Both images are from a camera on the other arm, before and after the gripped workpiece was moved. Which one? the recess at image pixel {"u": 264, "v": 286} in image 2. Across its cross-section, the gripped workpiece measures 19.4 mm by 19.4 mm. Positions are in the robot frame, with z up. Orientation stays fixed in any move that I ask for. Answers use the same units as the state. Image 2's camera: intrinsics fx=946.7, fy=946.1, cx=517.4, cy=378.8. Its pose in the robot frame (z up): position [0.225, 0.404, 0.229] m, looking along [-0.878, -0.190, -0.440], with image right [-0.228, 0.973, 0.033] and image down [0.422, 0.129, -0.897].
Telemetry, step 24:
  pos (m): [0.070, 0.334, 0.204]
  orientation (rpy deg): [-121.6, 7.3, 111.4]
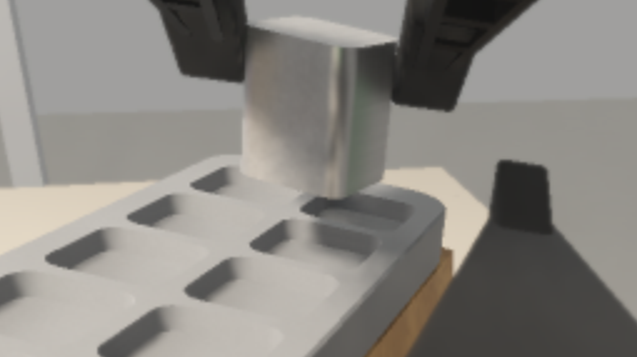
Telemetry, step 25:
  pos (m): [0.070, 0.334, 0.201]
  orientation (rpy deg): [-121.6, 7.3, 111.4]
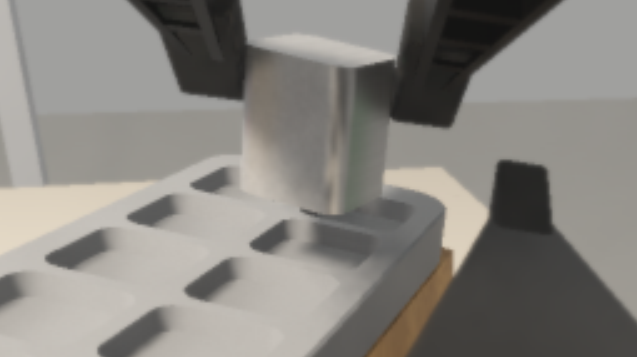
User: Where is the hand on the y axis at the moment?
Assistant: 0.334
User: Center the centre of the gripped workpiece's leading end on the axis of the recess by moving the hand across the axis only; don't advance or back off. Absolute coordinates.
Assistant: [0.088, 0.334, 0.201]
